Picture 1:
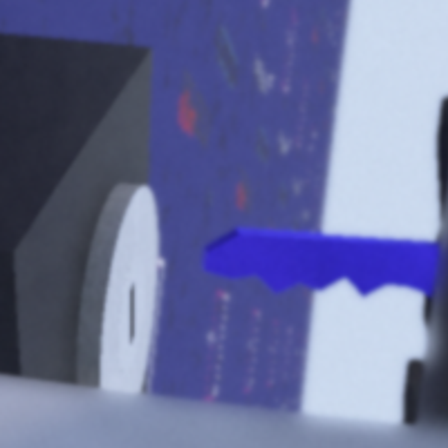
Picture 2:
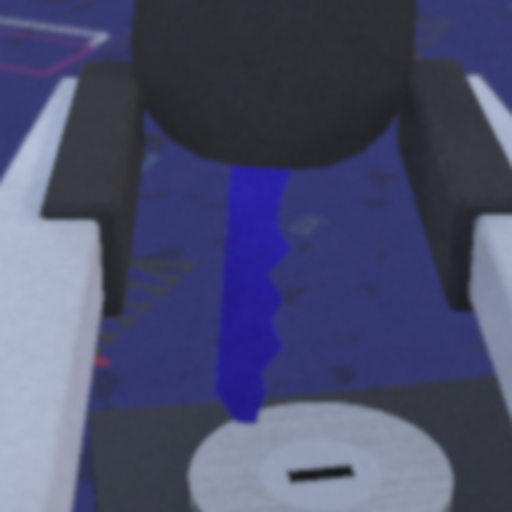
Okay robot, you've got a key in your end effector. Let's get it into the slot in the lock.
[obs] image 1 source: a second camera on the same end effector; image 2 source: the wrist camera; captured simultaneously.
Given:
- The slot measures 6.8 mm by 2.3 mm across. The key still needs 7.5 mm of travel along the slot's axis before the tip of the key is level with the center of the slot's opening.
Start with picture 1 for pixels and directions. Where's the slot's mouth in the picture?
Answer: (131, 314)

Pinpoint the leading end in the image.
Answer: (204, 258)

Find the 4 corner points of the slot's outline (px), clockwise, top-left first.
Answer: (133, 280), (134, 335), (129, 347), (129, 291)

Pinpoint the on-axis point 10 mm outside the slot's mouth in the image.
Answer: (225, 325)

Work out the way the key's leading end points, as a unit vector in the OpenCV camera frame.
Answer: [-0.90, -0.06, -0.43]

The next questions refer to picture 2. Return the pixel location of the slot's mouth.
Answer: (320, 474)

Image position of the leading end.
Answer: (245, 421)

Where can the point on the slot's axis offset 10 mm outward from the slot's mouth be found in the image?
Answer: (323, 392)

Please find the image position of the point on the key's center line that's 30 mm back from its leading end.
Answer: (267, 116)

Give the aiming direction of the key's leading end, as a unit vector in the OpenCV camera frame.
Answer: [-0.07, 1.00, -0.02]

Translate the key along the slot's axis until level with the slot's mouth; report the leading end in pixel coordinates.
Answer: (246, 482)

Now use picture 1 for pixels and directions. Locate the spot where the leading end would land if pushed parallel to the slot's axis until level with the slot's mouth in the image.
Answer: (131, 250)

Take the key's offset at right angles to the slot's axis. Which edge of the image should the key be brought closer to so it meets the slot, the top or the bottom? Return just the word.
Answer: bottom

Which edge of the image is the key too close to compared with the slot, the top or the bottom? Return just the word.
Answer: top

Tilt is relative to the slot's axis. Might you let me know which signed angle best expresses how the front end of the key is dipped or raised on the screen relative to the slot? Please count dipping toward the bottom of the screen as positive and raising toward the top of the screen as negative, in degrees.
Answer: +4°

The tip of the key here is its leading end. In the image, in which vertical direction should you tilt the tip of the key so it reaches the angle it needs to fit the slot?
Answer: Up

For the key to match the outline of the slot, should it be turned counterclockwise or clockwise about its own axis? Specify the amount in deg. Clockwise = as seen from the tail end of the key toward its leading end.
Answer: Counterclockwise, 8°

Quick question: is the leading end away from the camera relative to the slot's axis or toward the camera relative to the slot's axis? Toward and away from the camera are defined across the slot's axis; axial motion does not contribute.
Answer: Toward

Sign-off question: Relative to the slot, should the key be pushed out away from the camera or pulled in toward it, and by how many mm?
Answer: Out away from the camera, 4.1 mm

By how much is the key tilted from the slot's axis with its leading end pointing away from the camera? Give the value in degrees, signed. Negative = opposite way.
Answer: -21

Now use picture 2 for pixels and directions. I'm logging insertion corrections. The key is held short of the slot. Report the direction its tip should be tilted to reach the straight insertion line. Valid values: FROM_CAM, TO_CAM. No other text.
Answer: FROM_CAM
